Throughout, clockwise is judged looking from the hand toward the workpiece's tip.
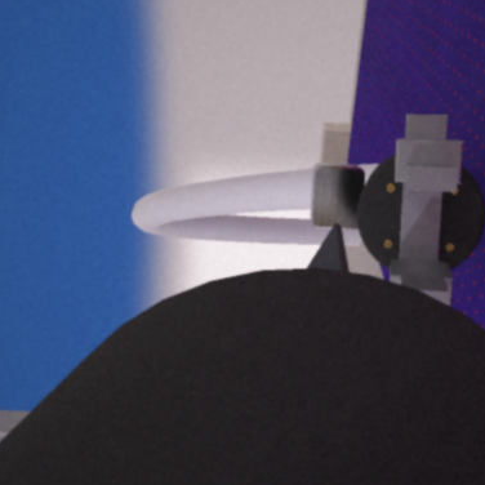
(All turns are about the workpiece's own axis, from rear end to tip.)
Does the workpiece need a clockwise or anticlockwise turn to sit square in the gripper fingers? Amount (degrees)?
Anticlockwise, 29°
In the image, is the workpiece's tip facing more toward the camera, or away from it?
Away
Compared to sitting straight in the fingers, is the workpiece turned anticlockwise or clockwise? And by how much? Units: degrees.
Clockwise, 29°
